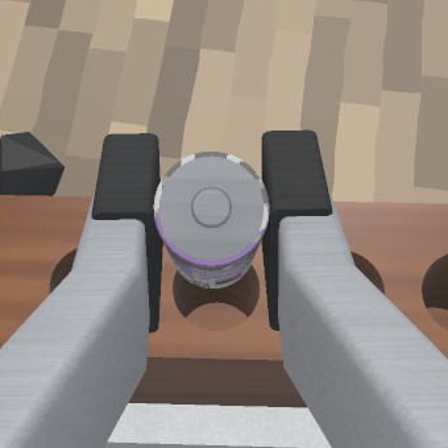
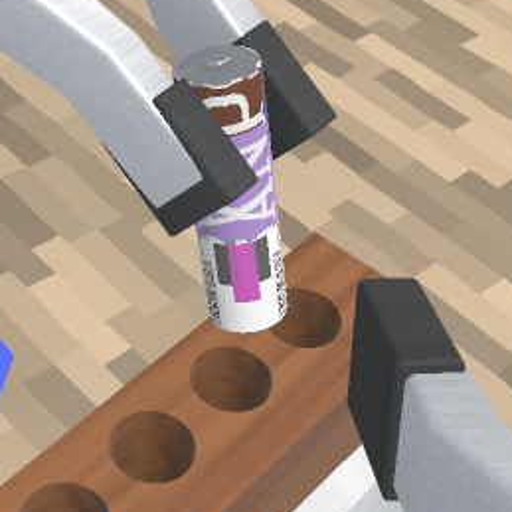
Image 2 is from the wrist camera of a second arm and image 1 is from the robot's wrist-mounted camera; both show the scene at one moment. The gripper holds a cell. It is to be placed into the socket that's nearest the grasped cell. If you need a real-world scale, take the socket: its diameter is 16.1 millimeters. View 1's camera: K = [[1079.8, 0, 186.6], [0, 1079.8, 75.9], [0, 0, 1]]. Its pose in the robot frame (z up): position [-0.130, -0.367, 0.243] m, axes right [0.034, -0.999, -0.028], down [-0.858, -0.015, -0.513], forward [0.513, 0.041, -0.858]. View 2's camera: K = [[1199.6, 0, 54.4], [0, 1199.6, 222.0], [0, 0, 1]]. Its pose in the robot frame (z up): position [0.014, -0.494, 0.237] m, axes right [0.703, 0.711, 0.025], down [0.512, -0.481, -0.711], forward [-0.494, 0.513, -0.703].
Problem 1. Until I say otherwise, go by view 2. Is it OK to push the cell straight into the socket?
No. Swing the cell's tail end 14.8° right and 8.1° toward the camera, pivoting on its bottom. Then guide it straight in.
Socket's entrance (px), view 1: (216, 288)
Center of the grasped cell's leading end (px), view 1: (212, 245)
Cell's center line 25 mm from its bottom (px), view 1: (212, 229)
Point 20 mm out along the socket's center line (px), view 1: (215, 246)
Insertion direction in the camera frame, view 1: [0.03, 0.51, 0.86]
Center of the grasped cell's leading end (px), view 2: (247, 309)
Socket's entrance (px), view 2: (230, 378)
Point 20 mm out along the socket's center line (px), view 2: (245, 310)
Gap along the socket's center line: 20.1 mm
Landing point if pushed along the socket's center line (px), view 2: (233, 377)
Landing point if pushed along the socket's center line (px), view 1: (213, 286)
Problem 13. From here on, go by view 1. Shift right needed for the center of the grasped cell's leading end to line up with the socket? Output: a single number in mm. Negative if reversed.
+0.5
